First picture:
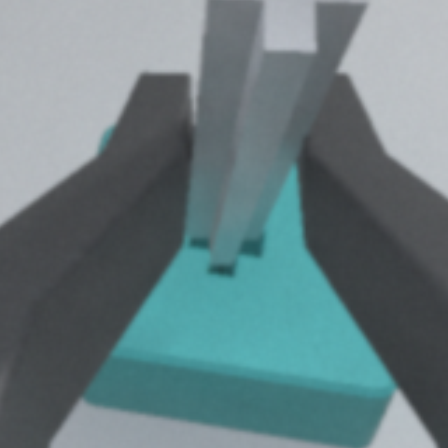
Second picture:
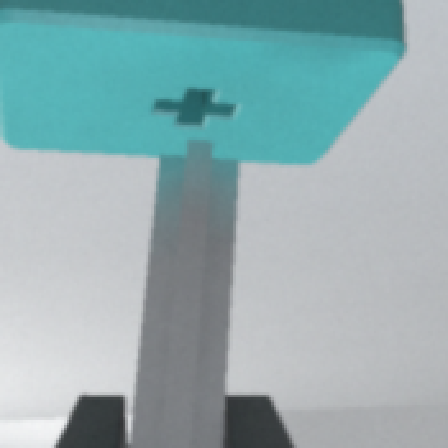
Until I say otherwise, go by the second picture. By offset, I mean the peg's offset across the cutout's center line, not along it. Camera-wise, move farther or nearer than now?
Farther

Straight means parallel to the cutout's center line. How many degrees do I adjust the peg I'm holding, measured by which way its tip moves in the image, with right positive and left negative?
-4°

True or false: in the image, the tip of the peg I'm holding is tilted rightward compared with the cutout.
True

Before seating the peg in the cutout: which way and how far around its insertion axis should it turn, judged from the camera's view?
clockwise 9°

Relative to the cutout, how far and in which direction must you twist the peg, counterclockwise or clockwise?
Twist it 9° clockwise.

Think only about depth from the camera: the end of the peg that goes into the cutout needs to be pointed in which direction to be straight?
Toward the camera

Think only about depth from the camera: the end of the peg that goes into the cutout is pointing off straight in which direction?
Away from the camera

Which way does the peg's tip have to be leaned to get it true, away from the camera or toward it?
Toward
